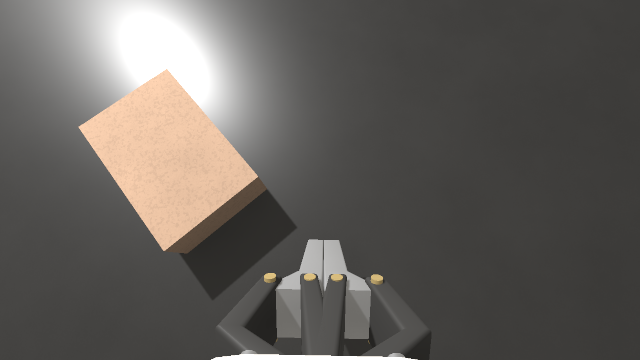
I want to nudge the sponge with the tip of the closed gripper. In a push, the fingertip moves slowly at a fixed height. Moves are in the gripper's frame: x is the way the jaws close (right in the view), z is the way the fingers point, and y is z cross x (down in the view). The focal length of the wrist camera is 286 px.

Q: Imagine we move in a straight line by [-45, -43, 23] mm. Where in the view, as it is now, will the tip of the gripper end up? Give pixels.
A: [247, 169]

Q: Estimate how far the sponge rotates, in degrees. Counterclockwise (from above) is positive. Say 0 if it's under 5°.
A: 13
